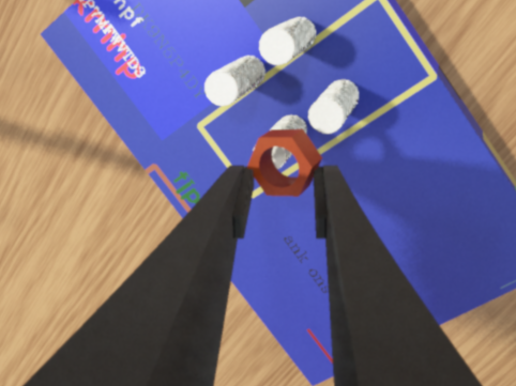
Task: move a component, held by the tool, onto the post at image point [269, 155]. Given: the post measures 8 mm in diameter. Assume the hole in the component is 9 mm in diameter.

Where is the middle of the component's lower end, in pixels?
[291, 157]

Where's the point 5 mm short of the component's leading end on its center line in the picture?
[282, 164]

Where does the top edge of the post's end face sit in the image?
[268, 138]

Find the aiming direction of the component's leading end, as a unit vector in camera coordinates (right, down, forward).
[0.36, -0.34, 0.87]

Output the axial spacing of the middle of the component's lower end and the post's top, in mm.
4.6 mm

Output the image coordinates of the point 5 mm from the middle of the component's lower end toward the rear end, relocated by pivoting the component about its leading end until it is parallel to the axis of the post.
[285, 164]

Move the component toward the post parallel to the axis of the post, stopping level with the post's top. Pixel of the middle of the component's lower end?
[296, 151]

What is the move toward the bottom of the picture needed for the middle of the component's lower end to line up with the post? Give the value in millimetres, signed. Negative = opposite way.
1.3

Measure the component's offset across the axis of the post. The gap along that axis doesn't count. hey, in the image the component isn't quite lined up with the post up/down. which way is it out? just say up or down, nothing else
up

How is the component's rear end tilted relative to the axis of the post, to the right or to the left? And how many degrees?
left, 8°
